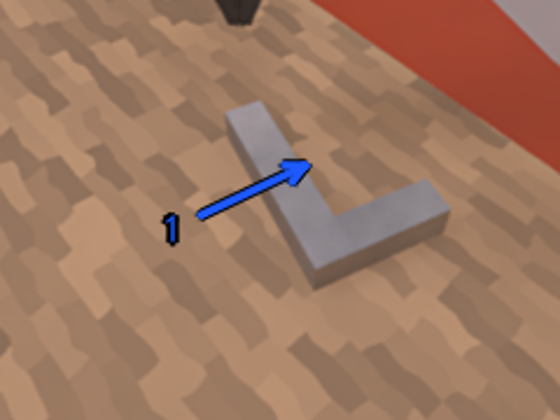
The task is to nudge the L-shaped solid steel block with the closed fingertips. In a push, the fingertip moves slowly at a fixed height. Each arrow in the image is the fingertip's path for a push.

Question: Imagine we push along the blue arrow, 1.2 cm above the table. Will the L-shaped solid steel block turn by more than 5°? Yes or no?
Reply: Yes
